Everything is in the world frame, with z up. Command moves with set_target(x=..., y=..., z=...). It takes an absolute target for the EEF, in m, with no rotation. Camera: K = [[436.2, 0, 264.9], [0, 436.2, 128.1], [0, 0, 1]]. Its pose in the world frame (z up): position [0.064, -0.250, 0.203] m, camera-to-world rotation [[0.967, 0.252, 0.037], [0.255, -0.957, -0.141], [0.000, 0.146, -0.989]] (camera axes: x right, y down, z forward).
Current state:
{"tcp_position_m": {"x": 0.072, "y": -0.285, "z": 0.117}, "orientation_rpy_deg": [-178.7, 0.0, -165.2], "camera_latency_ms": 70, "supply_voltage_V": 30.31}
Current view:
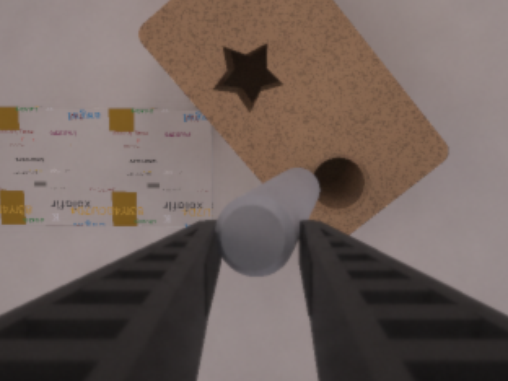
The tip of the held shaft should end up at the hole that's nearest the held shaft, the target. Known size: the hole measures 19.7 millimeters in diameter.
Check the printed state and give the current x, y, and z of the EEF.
{"x": 0.072, "y": -0.285, "z": 0.117}
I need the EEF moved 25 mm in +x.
set_target(x=0.097, y=-0.285, z=0.117)
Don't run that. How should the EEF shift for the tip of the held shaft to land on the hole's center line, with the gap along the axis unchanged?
set_target(x=0.087, y=-0.281, z=0.117)
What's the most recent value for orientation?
[-178.7, 0.0, -165.2]
